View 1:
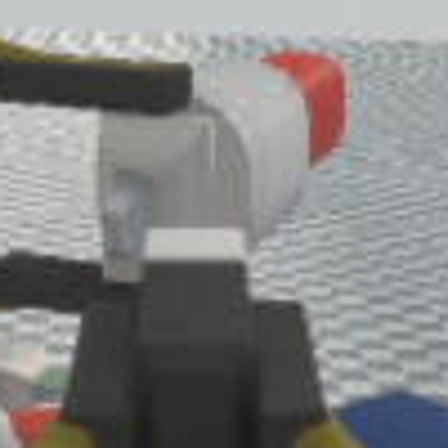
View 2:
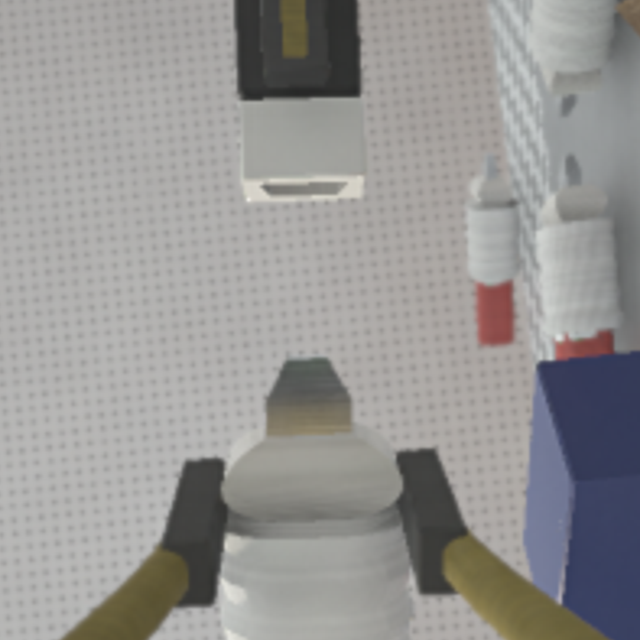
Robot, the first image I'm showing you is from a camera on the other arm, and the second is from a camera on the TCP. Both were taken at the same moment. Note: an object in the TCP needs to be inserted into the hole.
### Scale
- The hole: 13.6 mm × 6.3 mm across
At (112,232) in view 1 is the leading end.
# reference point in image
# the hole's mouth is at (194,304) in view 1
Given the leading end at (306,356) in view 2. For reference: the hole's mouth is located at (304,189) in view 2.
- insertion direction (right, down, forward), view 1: [0.01, 0.34, -0.94]
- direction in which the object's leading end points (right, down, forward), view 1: [-0.32, 0.32, -0.89]
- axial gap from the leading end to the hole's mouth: 27.6 mm
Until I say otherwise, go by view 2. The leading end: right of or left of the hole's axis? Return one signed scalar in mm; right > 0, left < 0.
-0.8
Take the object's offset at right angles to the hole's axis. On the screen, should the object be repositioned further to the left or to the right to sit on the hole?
It should be repositioned further to the right.
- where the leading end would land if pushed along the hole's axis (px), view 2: (297,164)
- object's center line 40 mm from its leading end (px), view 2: (317,616)
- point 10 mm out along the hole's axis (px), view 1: (194,278)
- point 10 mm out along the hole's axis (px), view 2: (307,254)
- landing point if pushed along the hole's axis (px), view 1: (99,297)
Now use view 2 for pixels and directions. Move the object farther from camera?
Yes
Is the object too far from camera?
No
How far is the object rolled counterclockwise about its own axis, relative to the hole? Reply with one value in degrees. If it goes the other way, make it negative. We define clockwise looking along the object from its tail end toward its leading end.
0
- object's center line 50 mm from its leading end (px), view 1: (229,151)
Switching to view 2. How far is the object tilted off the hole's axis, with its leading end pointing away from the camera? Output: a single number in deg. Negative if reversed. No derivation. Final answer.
-20
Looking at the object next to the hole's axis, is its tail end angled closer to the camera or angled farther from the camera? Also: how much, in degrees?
farther, 20°
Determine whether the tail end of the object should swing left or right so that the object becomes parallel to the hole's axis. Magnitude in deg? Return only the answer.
0°
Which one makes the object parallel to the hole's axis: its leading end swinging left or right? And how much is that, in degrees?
0°
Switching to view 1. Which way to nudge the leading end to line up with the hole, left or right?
right
